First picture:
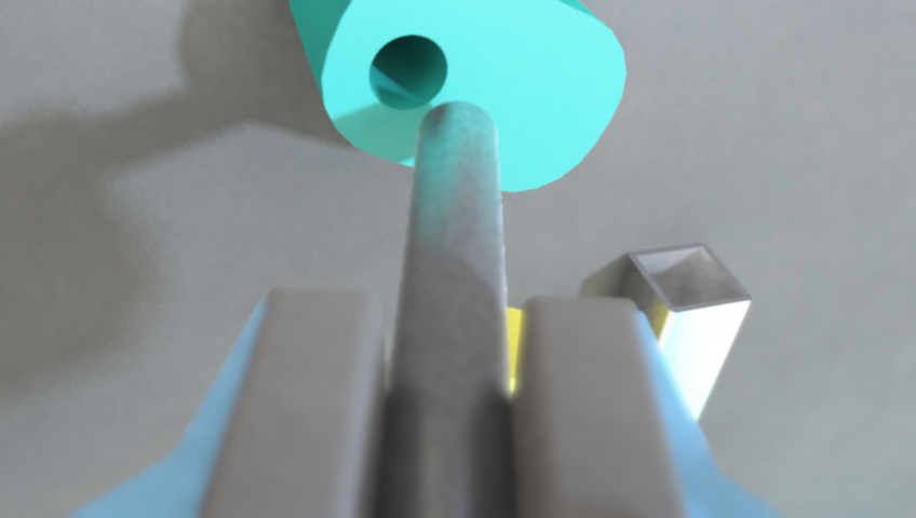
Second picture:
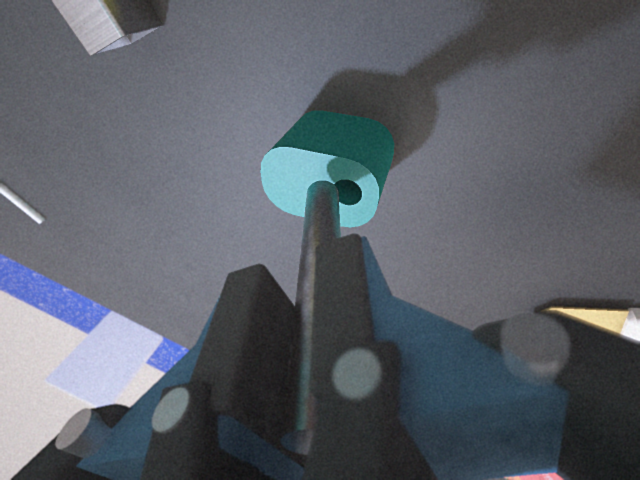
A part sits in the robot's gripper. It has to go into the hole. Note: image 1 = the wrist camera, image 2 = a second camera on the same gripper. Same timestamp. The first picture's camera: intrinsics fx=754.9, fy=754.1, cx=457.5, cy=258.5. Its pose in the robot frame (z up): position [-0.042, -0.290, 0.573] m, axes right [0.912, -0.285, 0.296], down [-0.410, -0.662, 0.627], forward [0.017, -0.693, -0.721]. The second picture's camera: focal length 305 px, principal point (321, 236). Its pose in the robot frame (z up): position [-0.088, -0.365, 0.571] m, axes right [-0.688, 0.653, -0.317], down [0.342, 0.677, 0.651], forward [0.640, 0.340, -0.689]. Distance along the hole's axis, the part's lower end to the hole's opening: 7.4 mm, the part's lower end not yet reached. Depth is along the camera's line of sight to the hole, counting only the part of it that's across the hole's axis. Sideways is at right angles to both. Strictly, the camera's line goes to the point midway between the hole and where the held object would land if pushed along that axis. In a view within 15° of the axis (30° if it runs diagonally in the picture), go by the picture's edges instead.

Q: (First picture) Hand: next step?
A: Tilt the part's back end 15° to the right and 10° away from the viewer, pivoting on its tip. Shift the part 1 mm to the left and 6 mm toward the viewer. Then slide it straight in.
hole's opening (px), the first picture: (408, 73)
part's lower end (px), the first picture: (457, 137)
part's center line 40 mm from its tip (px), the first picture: (449, 396)
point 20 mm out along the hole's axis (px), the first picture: (458, 163)
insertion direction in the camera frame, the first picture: [-0.30, -0.63, 0.72]
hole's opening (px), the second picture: (347, 192)
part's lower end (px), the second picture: (322, 194)
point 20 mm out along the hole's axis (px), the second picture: (327, 233)
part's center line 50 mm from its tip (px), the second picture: (318, 347)
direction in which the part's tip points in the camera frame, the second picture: [0.02, -0.62, 0.79]
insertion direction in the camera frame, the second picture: [0.32, -0.65, 0.69]
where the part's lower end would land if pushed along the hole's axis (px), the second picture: (330, 181)
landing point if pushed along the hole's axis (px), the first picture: (440, 107)
